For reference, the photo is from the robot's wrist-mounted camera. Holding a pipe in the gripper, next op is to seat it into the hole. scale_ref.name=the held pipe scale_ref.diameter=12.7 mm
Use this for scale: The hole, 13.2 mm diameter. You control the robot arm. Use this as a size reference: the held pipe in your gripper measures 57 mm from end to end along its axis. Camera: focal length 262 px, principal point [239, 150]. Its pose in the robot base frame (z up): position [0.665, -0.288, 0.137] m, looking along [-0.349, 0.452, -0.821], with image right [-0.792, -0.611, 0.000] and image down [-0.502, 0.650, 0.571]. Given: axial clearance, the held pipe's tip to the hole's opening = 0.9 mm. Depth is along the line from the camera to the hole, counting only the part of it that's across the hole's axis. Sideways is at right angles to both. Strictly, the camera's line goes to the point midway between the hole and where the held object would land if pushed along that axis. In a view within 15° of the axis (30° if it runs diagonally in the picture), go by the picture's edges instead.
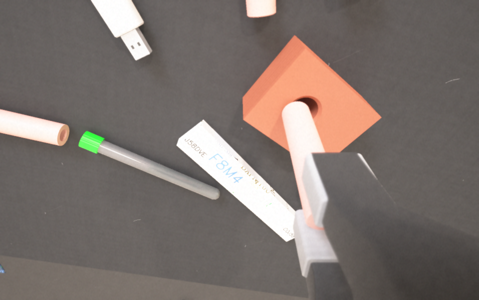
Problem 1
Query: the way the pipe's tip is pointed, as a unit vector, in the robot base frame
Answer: [0.08, -0.09, -0.99]

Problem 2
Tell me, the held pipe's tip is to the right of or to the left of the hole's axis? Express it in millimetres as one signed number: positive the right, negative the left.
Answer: -4.1

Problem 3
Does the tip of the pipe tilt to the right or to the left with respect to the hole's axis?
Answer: Right

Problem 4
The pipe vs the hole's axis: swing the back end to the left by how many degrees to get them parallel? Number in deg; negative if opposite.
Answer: -3

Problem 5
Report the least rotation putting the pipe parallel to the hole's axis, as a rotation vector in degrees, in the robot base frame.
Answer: [5, 4, 0]

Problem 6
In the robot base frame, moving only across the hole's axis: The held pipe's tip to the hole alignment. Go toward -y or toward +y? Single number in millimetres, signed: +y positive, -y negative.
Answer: -3.1

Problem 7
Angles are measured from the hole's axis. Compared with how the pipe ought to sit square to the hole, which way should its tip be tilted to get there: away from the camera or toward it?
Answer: Away from the camera

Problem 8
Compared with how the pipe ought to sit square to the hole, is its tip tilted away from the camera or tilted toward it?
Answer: Toward it

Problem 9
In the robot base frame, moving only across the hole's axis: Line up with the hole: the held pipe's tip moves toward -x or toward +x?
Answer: -x

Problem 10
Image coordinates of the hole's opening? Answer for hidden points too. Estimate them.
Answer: [304, 111]

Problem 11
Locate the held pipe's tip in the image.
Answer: [295, 113]

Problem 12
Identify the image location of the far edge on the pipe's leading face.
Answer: [299, 123]

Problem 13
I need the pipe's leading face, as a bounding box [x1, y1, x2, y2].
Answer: [281, 101, 309, 124]

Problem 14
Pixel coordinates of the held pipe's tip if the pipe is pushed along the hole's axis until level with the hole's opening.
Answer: [295, 112]
